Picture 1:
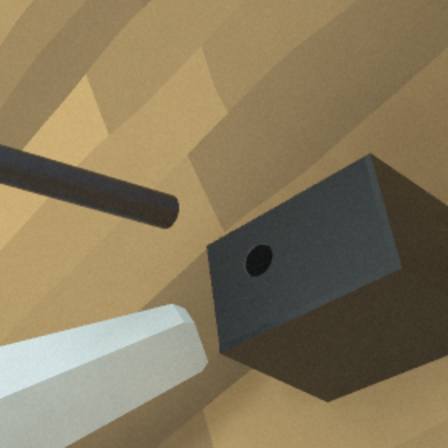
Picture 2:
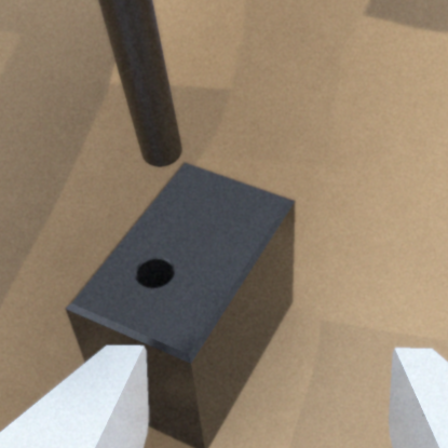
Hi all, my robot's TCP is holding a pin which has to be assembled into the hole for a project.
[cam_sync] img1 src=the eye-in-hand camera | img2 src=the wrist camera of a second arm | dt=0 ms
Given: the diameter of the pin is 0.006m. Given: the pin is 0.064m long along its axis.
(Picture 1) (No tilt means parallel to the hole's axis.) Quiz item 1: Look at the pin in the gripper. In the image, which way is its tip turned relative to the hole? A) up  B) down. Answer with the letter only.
A

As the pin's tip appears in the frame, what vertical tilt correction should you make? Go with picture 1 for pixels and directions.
Tip tilted down

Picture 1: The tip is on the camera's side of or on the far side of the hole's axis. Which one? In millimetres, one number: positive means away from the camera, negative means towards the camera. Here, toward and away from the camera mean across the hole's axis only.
-4

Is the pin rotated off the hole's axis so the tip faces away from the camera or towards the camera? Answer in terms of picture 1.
towards
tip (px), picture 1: (169, 212)
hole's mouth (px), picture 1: (257, 259)
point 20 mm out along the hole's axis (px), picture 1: (184, 220)
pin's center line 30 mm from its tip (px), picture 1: (15, 168)
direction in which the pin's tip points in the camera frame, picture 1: [0.87, 0.25, 0.41]
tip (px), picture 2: (162, 151)
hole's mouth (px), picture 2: (154, 272)
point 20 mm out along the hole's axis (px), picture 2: (138, 191)
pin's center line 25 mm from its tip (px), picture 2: (131, 26)
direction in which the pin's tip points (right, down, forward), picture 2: [0.01, 0.50, 0.87]
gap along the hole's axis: 27 mm
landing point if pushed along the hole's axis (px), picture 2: (180, 266)
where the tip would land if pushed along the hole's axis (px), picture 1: (272, 268)
